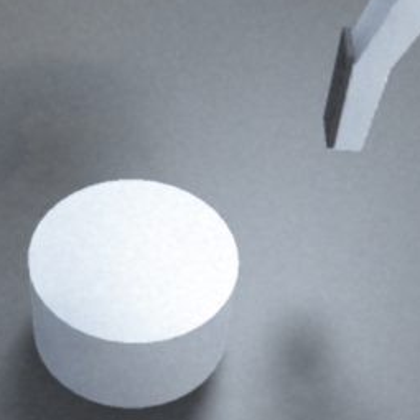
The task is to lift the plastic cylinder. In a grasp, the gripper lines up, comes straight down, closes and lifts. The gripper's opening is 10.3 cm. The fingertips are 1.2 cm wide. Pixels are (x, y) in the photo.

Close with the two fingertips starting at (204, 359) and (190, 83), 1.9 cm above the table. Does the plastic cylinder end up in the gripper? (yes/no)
no
